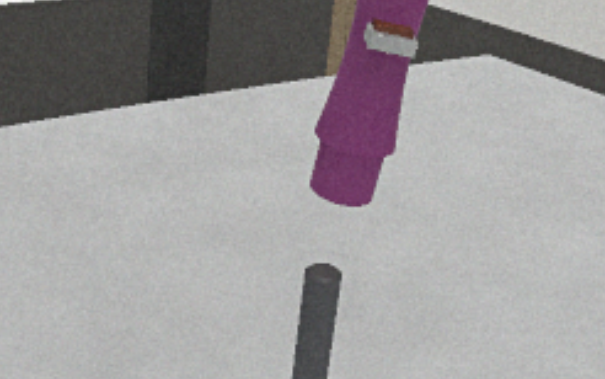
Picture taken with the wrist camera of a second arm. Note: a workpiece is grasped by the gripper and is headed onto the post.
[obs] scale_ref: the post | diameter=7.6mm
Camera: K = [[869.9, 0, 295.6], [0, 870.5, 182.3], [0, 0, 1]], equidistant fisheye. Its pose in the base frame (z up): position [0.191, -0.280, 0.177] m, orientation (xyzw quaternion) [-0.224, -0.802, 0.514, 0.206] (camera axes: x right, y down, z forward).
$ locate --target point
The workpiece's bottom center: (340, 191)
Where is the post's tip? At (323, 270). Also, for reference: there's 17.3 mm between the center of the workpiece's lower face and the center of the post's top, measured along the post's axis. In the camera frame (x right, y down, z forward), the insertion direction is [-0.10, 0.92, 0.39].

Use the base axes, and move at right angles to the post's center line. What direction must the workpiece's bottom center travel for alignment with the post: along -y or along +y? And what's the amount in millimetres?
0.7 mm -y
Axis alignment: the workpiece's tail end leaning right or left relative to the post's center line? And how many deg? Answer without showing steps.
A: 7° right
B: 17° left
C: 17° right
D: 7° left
A
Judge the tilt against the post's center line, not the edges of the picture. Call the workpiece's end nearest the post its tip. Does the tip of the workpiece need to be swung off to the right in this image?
Yes.
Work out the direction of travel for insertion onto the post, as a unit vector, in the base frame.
[0.00, 0.00, -1.00]
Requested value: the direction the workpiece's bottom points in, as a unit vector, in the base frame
[0.08, -0.10, -0.99]
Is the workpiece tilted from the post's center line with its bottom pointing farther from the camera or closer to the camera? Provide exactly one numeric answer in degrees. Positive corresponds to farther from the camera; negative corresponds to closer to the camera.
1
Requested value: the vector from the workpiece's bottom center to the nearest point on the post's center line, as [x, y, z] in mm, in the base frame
[1.1, -0.7, 0.0]
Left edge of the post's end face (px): (308, 268)
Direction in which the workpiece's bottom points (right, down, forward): [-0.22, 0.88, 0.41]
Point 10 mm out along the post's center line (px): (329, 225)
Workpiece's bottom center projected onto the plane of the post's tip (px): (330, 270)
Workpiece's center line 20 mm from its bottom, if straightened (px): (353, 92)
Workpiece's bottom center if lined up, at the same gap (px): (334, 191)
